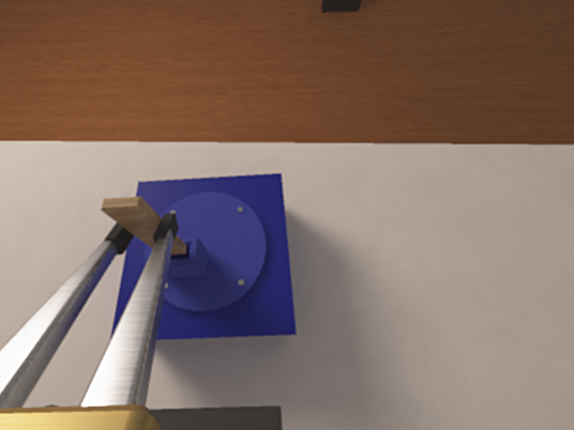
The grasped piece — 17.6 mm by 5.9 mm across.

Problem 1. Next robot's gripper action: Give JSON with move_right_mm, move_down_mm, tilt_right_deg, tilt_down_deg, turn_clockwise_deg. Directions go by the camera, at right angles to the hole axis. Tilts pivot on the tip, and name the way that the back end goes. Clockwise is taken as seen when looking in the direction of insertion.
{"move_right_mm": -0.9, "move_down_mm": 0.5, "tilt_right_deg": 0, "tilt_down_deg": 0, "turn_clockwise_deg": 0}
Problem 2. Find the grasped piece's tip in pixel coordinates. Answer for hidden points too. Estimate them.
(173, 250)
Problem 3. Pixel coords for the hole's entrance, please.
(173, 252)
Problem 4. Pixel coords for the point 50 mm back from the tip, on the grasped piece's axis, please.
(143, 223)
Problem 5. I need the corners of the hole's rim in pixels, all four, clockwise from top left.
(159, 246), (189, 244), (188, 258), (158, 259)
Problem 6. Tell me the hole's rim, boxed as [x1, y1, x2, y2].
[158, 244, 189, 259]
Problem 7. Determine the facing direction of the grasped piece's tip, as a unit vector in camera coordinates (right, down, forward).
[0.06, 0.44, 0.90]
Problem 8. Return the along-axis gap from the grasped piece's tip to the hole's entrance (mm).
3 mm
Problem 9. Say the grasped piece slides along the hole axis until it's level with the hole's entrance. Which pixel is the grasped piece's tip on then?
(175, 251)
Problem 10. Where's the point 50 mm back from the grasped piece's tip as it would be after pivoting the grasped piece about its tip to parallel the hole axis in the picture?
(143, 223)
